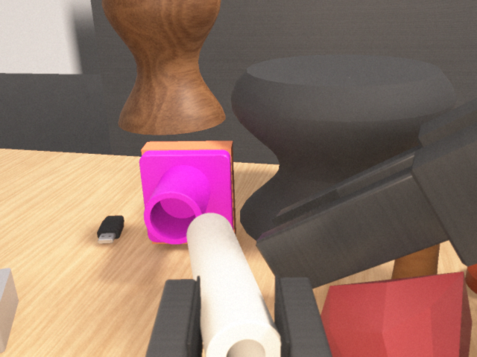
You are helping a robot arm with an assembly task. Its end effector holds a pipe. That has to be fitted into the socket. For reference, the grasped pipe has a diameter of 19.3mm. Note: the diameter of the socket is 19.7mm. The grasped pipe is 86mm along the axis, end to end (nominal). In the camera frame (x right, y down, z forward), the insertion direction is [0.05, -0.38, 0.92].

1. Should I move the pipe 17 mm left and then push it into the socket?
No. Tilt the pipe's back end 9.1° left and 12.5° away from the camera, pivoting on its tip. Then make that move, and push it straight in.
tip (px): [209, 235]
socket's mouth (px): [172, 219]
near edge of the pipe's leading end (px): [215, 213]
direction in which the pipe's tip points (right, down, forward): [-0.16, -0.22, 0.96]
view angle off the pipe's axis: 21.0°
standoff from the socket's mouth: 4 mm
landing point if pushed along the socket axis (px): [211, 229]
